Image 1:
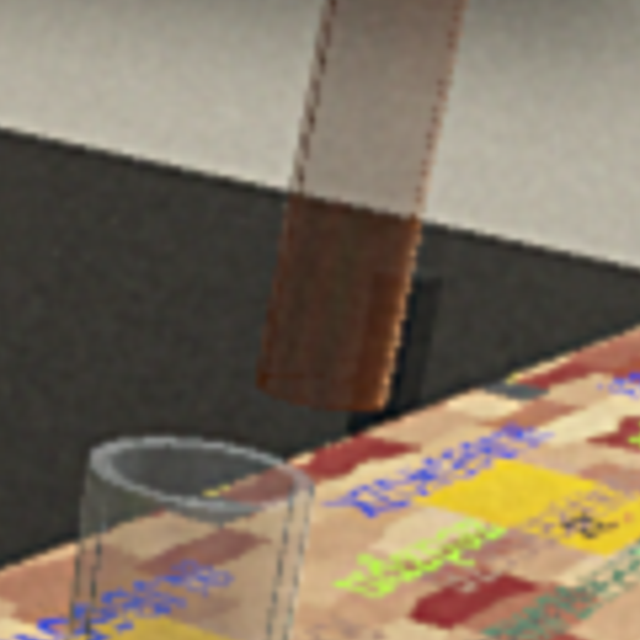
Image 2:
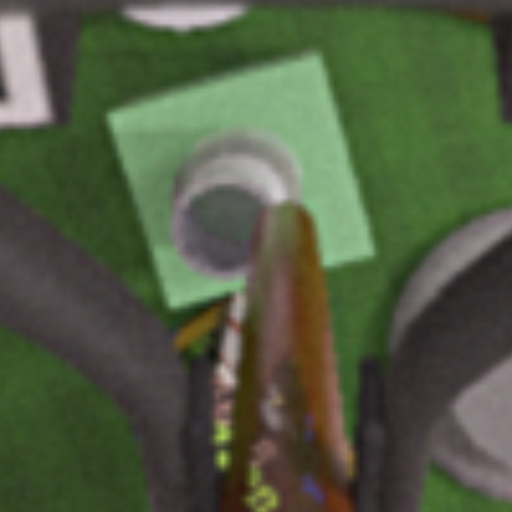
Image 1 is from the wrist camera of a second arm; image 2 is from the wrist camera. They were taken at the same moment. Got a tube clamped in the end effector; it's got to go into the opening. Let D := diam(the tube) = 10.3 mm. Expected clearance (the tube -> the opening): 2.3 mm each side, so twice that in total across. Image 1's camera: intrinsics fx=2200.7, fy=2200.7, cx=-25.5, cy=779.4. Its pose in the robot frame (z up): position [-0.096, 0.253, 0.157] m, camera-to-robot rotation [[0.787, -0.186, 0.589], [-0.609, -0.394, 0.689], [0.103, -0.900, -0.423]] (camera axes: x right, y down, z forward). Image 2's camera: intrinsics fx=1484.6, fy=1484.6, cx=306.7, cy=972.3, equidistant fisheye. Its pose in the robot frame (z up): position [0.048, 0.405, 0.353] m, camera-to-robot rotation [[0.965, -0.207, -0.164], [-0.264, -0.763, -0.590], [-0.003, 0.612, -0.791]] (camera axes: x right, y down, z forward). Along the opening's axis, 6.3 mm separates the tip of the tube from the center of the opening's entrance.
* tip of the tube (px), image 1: (319, 391)
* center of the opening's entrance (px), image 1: (202, 472)
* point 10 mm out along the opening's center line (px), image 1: (221, 347)
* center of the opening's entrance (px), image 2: (226, 228)
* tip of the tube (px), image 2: (285, 231)
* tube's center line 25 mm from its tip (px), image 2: (285, 260)
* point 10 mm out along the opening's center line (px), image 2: (222, 237)
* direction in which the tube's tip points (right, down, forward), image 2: [-0.01, -0.62, 0.78]
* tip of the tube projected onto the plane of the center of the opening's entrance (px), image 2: (286, 225)
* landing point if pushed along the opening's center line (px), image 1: (305, 468)
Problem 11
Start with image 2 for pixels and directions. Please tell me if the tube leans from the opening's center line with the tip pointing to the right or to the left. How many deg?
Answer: 0.9° left
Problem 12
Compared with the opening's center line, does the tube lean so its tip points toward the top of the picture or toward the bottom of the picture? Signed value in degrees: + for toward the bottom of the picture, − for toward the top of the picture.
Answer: -0.6
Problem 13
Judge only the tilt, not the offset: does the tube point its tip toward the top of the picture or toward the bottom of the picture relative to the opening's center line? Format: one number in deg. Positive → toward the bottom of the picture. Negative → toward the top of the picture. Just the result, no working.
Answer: -0.6
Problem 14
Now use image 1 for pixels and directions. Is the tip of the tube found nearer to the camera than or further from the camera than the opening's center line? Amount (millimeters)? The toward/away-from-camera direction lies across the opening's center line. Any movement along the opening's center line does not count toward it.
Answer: 5 mm further
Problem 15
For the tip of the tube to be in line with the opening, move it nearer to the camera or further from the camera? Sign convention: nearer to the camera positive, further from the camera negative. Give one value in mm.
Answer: +5
